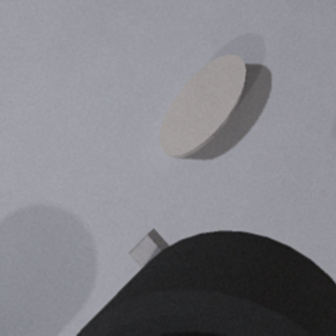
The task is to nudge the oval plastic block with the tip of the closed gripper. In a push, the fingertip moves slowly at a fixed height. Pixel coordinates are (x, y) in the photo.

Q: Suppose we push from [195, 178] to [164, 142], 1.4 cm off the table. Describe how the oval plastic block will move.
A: It slides, and turns clockwise by about 20° (seen from above).
